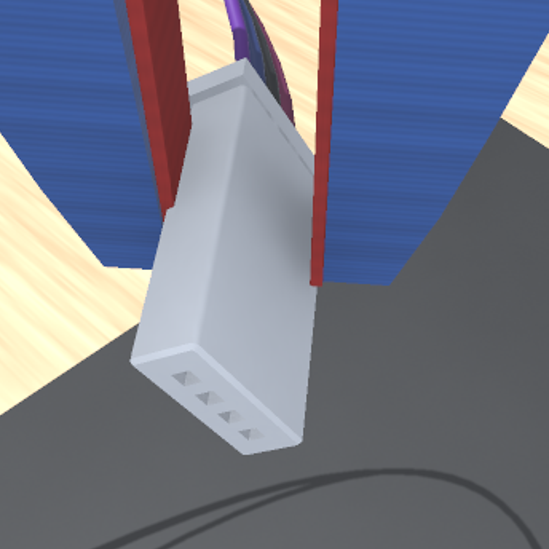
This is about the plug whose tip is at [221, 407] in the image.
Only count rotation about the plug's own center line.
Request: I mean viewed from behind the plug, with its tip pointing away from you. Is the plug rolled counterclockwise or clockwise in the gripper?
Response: clockwise
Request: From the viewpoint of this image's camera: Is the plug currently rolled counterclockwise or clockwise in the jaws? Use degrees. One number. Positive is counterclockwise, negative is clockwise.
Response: 30
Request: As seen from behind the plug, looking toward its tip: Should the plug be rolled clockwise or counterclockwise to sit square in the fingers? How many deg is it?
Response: 30° counterclockwise
